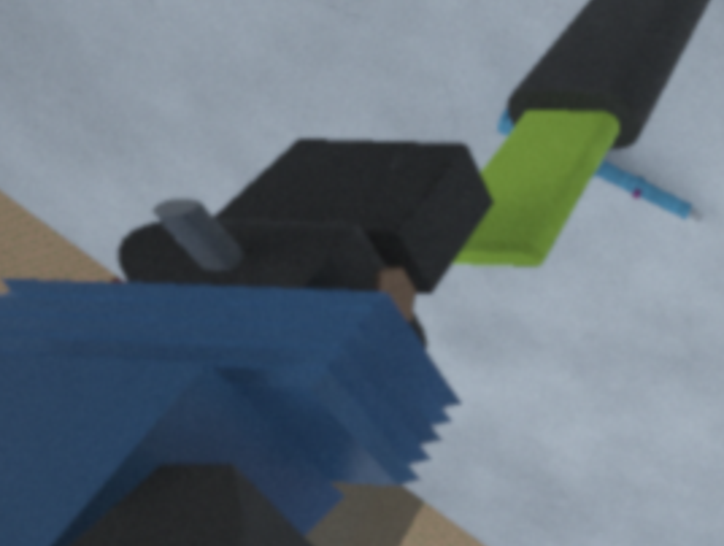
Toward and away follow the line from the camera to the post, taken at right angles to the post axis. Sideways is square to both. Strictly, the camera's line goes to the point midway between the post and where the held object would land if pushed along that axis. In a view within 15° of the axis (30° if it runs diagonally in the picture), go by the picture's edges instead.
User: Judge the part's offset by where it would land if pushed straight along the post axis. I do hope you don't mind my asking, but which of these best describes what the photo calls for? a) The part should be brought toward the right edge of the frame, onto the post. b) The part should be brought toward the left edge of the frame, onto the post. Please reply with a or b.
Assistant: a

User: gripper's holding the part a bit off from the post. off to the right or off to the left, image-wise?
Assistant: to the left

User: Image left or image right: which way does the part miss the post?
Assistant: Image left

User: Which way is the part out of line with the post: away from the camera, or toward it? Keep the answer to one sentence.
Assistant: It is out of line toward the camera.

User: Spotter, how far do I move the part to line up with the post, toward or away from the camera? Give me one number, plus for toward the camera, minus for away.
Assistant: -6.2 mm

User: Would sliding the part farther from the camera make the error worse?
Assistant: No
